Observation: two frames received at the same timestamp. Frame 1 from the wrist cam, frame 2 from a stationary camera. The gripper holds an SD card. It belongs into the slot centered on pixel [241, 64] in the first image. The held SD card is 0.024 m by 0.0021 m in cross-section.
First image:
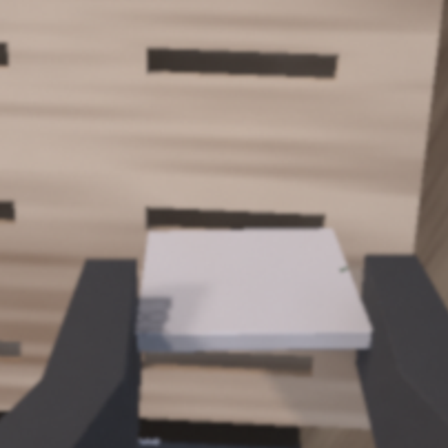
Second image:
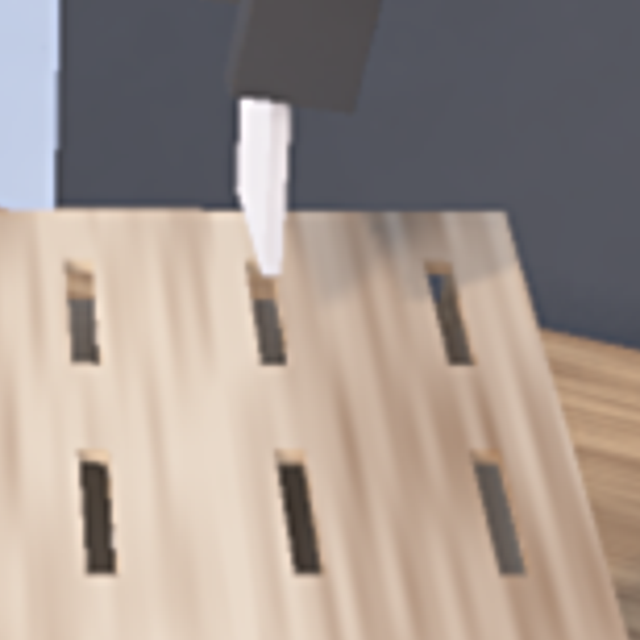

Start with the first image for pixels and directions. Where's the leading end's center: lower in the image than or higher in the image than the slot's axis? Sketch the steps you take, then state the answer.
Leading end at (240, 237), slot at (241, 64)
Gap along the axis ≈ 10.3 mm
Pushed straight in, it lands at (241, 213)
Its miss has a component of 148.8 px down in the image
Scale that way ≈ 7.21 px/mm
Offset = 148.8 / 7.21 = 20.6 mm
Answer: lower
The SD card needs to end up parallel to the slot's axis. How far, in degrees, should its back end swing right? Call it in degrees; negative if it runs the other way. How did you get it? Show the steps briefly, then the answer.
Leading end at (240, 237)
30 mm back along its center line: (252, 333)
If it were straight, that would be at (236, 332)
The difference has a component of 15.9 px right
At about 9.67 px/mm, that's 15.9 / 9.67 = 1.6 mm
Its back end leans asin(1.6 / 30) = 3° that way, so its leading end points left
Answer: -3
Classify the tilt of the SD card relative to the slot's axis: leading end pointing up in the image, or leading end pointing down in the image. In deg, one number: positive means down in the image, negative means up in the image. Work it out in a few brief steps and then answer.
Leading end at (240, 237)
30 mm back along its center line: (252, 333)
If it were straight, that would be at (236, 332)
The difference has a component of 1.1 px down in the image
At about 8.79 px/mm, that's 1.1 / 8.79 = 0.1 mm
Its back end leans asin(0.1 / 30) = 0° that way
Answer: 0
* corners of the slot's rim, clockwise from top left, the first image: (146, 47), (339, 54), (336, 81), (146, 74)
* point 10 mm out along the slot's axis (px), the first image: (240, 78)
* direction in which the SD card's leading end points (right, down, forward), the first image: [0.00, -0.39, 0.92]
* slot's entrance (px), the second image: (82, 310)
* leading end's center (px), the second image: (258, 232)
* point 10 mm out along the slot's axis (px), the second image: (84, 236)
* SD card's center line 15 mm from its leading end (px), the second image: (264, 115)
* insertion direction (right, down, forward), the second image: [-0.03, 0.90, 0.44]
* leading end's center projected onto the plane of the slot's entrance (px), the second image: (254, 307)
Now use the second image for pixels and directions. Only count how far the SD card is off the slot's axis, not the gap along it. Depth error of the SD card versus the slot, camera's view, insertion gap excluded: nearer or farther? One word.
farther
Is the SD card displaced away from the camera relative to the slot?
Yes
